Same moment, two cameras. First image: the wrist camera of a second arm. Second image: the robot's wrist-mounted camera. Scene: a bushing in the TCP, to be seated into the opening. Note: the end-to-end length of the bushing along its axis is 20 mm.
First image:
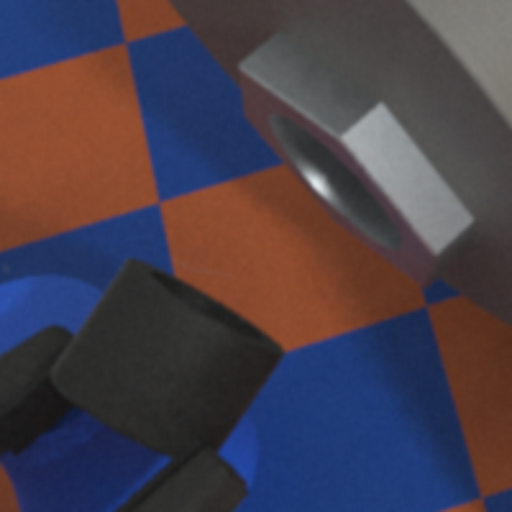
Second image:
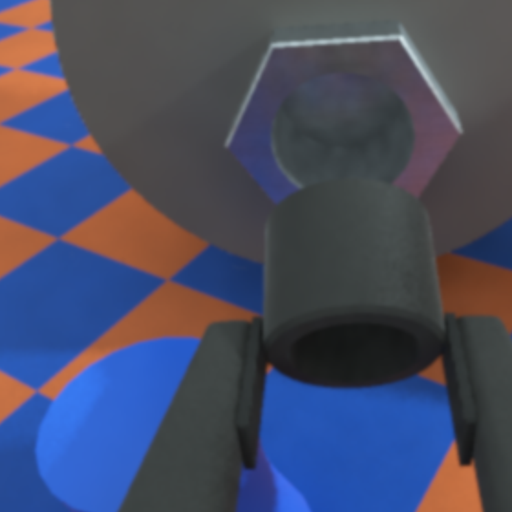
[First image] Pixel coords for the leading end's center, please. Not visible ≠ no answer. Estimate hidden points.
(208, 306)
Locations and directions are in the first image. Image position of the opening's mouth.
(336, 184)
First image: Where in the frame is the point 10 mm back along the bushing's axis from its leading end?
(169, 364)
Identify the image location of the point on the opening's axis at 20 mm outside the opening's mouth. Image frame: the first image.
(233, 273)
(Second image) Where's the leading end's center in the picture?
(347, 230)
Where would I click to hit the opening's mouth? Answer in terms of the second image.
(342, 140)
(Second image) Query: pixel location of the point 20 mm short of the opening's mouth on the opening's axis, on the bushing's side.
(343, 201)
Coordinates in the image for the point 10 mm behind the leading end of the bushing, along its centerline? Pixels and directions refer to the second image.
(350, 288)
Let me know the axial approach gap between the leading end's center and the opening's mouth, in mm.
26 mm
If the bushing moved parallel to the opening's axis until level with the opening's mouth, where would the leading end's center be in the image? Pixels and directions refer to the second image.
(345, 146)
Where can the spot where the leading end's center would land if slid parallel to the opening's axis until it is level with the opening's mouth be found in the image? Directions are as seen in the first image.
(341, 190)
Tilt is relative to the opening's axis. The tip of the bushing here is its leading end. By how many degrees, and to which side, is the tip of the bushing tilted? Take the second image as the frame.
2° to the left
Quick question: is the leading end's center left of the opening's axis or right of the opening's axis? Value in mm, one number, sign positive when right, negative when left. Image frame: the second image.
1
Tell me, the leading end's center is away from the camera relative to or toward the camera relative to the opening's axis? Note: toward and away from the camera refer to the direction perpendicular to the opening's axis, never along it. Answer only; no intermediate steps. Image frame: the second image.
away
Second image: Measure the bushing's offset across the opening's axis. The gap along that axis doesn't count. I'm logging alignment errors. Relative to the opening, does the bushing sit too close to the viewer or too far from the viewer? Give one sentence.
It sits too far from the viewer.
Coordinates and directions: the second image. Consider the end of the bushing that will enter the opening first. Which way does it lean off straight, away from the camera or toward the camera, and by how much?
Toward the camera, 19°
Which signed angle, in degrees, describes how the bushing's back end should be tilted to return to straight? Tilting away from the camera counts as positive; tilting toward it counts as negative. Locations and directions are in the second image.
-19°
